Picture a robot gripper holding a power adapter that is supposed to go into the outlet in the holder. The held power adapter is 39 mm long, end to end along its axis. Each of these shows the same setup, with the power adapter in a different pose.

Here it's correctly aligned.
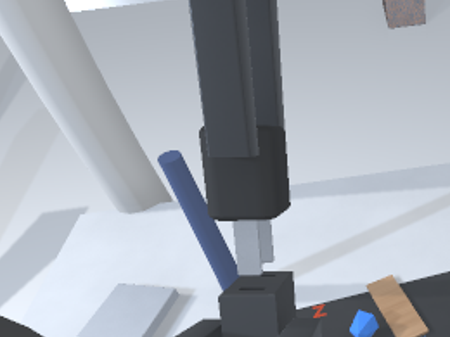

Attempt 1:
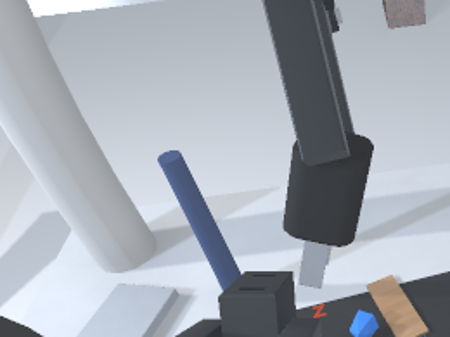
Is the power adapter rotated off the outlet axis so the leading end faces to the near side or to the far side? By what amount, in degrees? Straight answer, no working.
18° to the far side
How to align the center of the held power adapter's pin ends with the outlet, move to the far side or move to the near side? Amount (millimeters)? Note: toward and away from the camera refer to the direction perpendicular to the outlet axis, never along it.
4.7 mm to the far side
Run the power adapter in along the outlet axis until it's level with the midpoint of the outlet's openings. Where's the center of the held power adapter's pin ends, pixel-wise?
(314, 282)

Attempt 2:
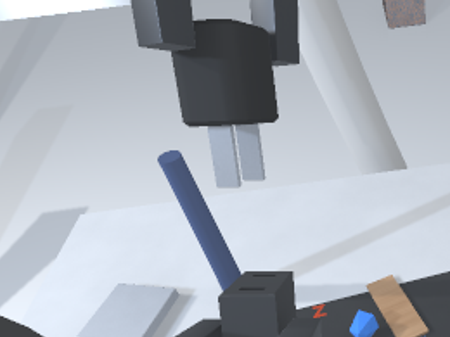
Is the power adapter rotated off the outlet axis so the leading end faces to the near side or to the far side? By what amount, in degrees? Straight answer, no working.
2° to the far side
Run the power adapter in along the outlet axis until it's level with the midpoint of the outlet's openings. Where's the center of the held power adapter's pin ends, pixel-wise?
(251, 282)

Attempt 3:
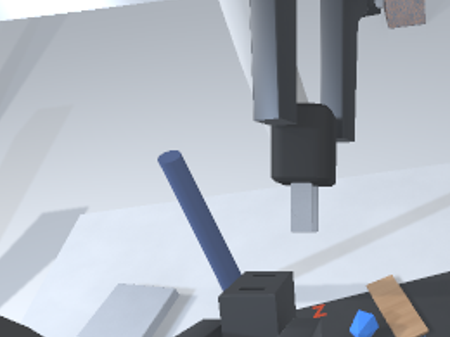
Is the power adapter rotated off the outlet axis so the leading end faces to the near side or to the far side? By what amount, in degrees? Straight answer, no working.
10° to the near side
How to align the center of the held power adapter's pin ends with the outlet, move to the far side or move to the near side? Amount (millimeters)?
20.5 mm to the near side
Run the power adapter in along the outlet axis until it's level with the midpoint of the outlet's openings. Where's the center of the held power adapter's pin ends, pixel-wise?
(307, 260)
